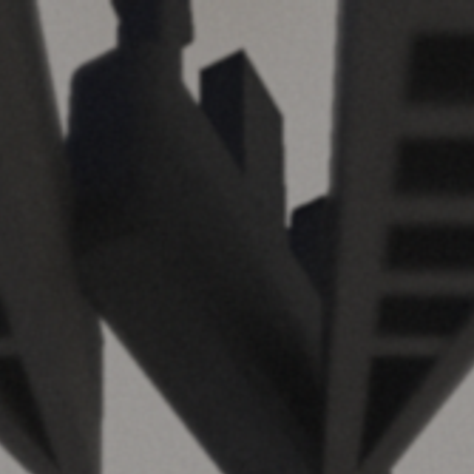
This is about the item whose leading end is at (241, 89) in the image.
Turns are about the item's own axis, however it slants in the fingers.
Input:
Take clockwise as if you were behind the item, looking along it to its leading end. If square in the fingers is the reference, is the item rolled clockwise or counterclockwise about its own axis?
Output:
counterclockwise
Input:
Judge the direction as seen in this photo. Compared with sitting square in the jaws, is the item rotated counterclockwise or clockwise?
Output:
counterclockwise
